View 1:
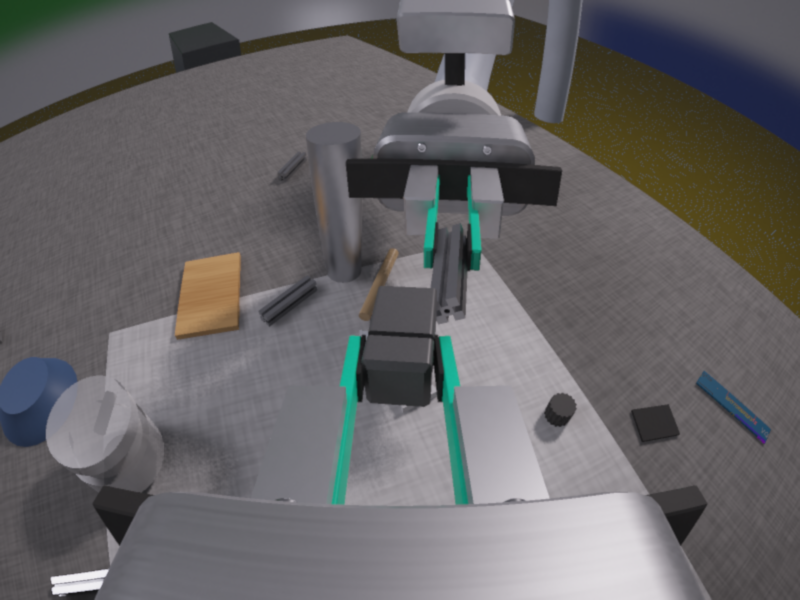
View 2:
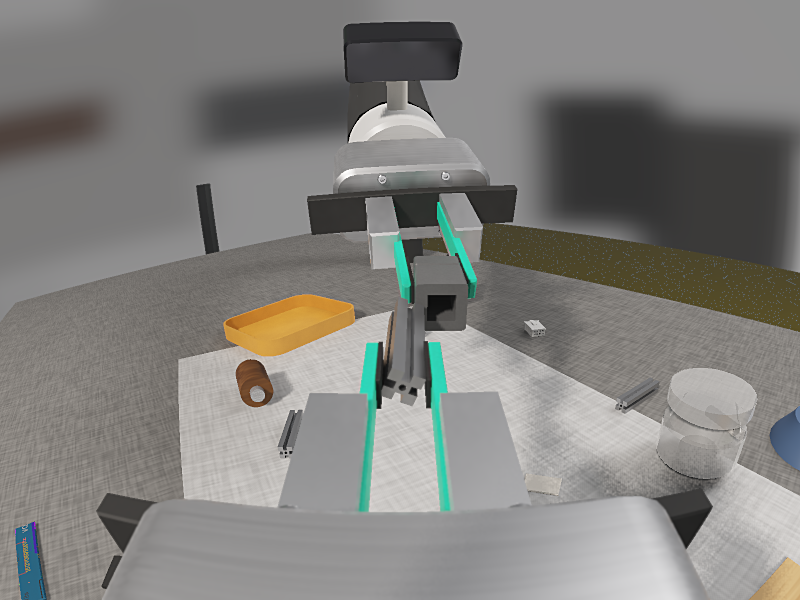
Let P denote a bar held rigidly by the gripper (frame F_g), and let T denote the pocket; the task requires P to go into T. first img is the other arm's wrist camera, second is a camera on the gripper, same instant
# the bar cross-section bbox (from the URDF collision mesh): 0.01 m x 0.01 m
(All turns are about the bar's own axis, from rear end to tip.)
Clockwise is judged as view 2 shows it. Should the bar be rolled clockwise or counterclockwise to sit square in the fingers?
counterclockwise

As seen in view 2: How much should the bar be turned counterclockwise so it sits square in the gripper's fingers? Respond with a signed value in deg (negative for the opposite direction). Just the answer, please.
22

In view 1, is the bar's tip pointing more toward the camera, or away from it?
toward

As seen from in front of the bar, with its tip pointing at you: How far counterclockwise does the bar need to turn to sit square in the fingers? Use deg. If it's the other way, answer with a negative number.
-22

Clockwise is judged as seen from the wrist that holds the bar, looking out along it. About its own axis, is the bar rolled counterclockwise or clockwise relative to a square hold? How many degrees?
22° clockwise
